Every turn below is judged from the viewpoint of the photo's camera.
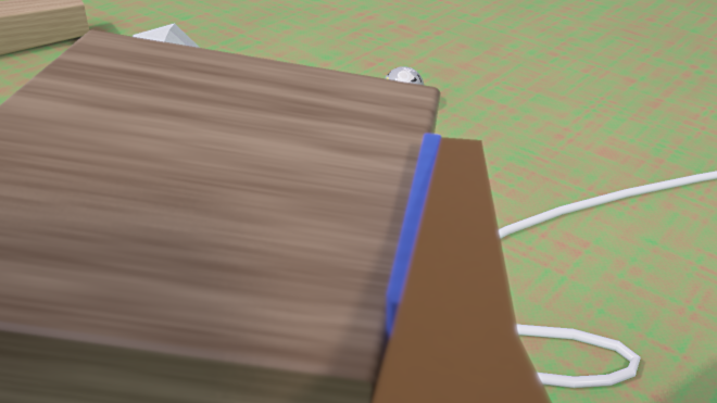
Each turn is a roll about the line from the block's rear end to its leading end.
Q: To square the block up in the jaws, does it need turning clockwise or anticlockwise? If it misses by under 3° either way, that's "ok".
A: anticlockwise

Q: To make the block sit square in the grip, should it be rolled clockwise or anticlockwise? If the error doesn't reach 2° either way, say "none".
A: anticlockwise

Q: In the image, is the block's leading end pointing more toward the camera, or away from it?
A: away
